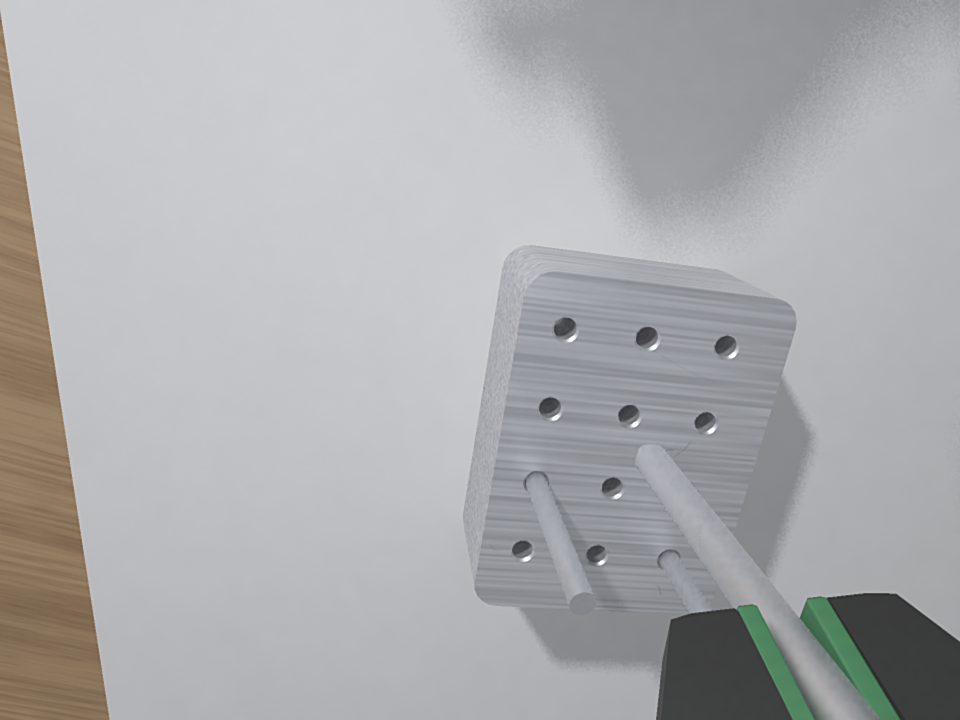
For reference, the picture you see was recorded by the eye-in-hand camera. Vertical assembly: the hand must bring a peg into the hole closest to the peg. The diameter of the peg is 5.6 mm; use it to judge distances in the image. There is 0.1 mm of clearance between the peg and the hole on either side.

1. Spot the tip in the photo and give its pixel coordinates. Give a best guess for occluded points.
[644, 450]
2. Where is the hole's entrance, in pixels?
[565, 329]
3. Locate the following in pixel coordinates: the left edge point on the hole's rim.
[554, 329]
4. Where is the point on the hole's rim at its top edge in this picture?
[566, 318]
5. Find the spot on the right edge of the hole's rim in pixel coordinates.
[577, 328]
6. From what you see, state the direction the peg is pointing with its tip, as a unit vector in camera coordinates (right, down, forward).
[-0.12, -0.33, 0.94]
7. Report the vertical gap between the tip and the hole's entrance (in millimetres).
56.9
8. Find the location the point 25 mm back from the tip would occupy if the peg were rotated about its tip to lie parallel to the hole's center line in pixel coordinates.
[703, 530]
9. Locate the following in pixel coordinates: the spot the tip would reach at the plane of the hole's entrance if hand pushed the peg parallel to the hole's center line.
[568, 347]
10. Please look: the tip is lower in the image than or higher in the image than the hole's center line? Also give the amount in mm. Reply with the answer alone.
4.8 mm lower
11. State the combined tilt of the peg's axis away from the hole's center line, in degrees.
0
